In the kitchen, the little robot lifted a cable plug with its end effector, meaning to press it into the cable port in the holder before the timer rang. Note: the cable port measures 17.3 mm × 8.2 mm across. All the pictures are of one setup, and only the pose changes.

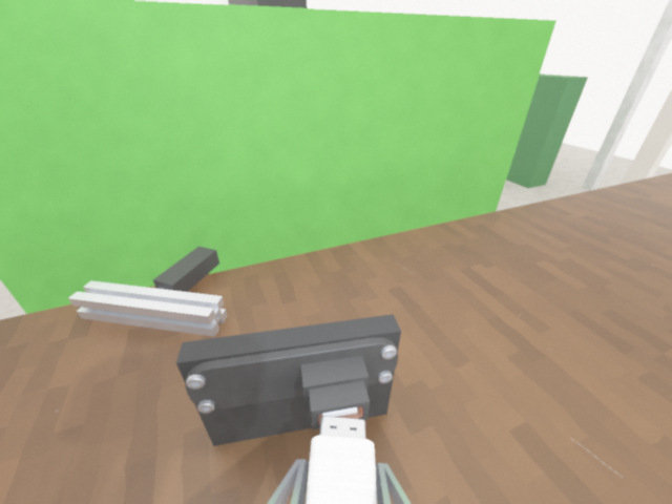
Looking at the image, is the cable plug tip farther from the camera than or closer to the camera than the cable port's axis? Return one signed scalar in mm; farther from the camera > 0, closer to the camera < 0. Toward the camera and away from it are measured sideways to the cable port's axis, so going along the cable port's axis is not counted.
0.3

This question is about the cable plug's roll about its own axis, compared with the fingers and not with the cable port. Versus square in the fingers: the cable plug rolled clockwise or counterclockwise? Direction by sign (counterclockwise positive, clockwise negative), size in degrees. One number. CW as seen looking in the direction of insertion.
-5

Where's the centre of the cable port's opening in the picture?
[340, 416]

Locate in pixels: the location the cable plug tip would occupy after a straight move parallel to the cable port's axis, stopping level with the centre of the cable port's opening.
[341, 416]

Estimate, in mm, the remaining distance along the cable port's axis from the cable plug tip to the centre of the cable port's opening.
2.6 mm

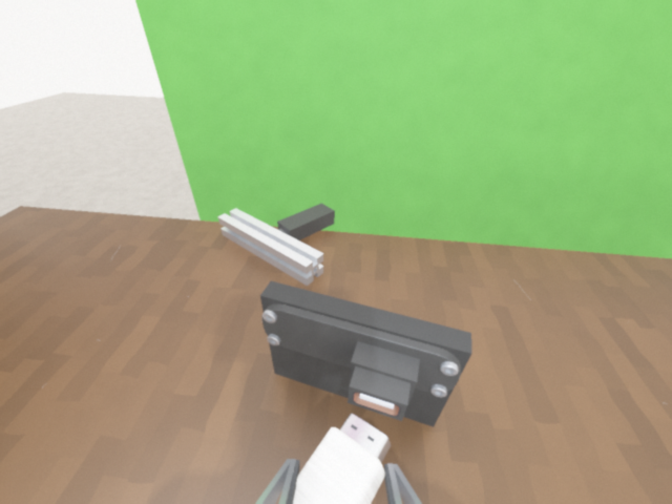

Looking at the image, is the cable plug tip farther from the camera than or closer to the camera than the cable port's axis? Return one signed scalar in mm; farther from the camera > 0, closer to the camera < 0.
0.2

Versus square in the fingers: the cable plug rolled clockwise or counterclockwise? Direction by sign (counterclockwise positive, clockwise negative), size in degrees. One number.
19

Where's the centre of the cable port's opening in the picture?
[375, 404]

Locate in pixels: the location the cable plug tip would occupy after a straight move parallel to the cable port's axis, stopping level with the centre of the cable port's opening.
[375, 404]

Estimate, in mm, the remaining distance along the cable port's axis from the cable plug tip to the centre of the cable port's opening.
9.3 mm
